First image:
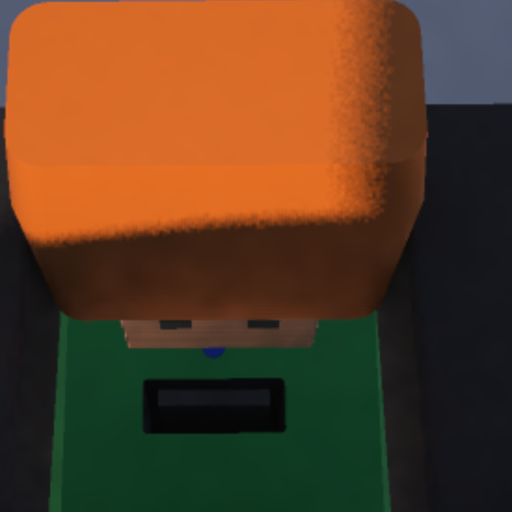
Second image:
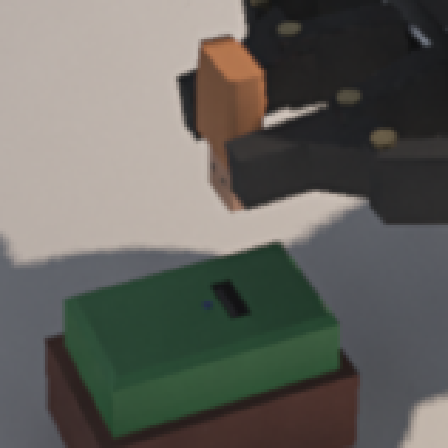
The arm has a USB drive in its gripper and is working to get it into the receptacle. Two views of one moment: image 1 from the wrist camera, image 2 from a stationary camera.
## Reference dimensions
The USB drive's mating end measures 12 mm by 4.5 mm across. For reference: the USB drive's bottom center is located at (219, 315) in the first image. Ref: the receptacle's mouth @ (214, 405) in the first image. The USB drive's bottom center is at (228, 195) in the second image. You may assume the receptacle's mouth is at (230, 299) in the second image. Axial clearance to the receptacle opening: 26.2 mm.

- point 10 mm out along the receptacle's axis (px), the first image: (212, 378)
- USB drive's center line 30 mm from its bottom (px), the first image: (215, 113)
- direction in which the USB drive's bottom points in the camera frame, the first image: [0.02, 0.32, 0.95]
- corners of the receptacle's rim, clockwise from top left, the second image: (208, 284), (229, 278), (252, 313), (231, 319)
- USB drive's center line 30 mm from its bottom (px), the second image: (230, 69)
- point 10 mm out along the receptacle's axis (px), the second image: (230, 260)
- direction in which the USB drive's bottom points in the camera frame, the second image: [-0.05, 0.90, 0.43]
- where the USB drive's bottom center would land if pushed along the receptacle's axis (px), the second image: (227, 297)
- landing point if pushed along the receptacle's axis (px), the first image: (221, 401)

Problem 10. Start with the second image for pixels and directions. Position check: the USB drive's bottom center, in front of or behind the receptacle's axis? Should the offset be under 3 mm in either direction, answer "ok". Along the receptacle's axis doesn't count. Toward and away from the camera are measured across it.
ok

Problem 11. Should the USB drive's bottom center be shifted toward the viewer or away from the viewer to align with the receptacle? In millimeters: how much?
toward, 0.5 mm

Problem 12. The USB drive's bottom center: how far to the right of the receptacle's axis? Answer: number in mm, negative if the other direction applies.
-0.6

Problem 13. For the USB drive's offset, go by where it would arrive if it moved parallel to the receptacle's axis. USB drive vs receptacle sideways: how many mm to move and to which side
0.6 mm, right

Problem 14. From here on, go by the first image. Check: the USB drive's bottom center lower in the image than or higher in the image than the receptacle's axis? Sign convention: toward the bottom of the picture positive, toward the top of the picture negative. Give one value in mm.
-0.4

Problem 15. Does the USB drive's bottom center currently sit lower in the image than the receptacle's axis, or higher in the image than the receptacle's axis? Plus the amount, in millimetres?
higher, 0.4 mm
